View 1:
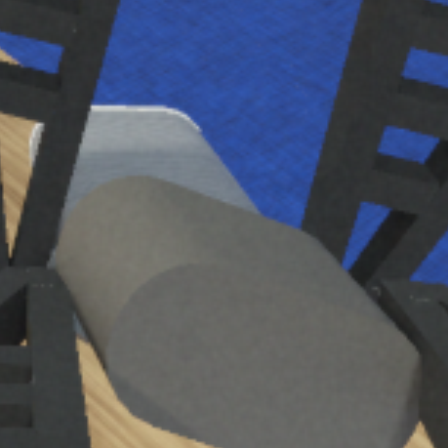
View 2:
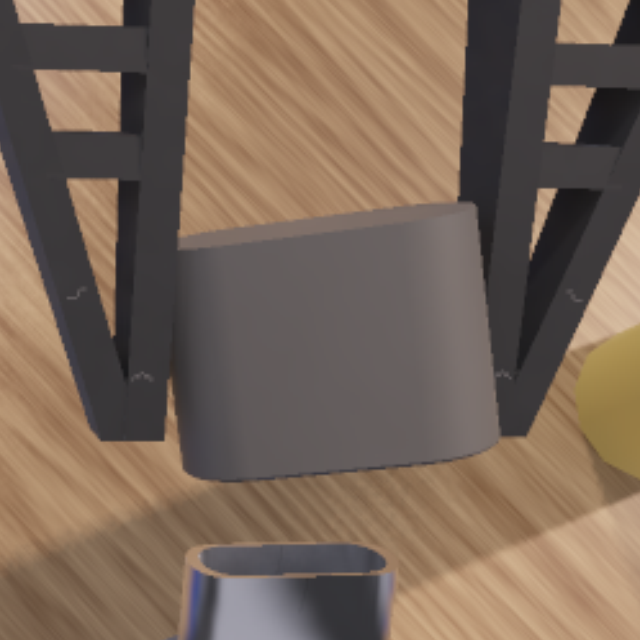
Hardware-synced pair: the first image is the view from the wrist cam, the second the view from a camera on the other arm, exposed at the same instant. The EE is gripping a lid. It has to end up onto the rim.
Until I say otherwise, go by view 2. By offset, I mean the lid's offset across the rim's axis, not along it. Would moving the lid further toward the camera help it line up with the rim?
No
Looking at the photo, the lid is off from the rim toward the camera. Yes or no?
Yes
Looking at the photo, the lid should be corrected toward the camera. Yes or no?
No
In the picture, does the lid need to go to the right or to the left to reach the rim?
It needs to go to the left.
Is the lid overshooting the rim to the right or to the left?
right
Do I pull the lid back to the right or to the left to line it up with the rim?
left
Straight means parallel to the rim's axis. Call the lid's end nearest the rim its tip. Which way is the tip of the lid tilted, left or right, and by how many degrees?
Right, 13 degrees
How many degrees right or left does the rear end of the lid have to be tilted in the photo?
13° right.
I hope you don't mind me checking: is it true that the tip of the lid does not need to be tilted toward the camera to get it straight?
Yes
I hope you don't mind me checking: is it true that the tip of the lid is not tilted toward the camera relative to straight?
No
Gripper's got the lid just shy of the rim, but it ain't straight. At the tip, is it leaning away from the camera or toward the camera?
Toward
